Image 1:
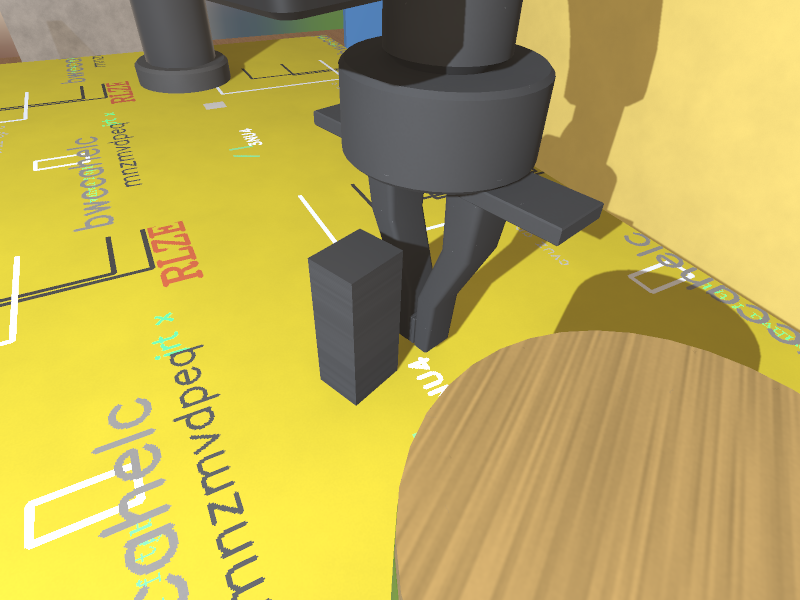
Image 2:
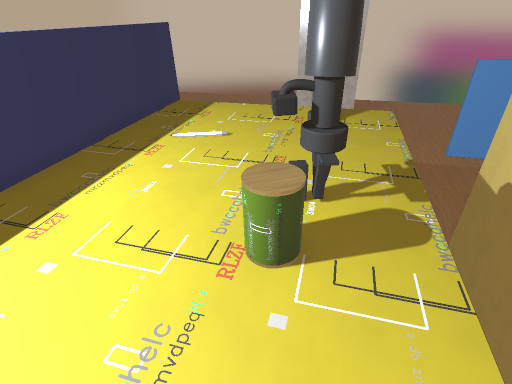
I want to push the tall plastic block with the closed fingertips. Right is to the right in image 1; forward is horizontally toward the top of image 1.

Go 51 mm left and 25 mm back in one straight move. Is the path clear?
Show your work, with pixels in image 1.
Path of the gripper's tip: [422, 333] to [305, 371]
Height above the table: 8 mm to 8 mm
After 12 mm, a finger hits the tall plastic block at [399, 307].
Answer: No.
